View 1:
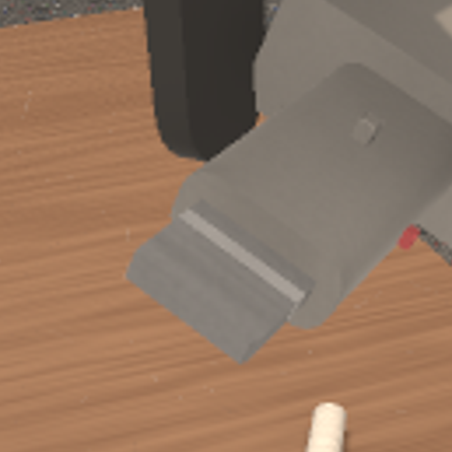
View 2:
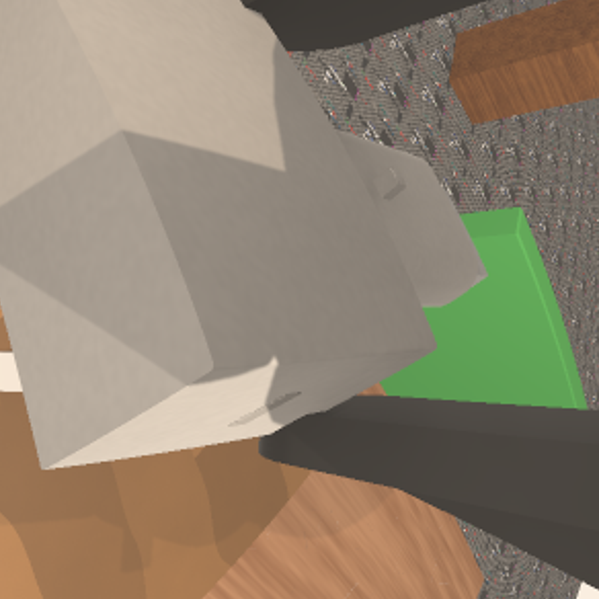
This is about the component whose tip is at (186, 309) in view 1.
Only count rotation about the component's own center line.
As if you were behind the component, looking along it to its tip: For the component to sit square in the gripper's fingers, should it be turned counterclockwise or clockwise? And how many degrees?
Clockwise, 26°
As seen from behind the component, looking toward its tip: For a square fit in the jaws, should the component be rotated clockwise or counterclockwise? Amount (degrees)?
Clockwise, 26°
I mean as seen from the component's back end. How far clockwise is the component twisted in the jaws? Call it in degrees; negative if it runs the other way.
-26
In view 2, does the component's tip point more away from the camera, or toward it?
Away
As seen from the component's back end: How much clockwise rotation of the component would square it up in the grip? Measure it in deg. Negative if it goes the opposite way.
26
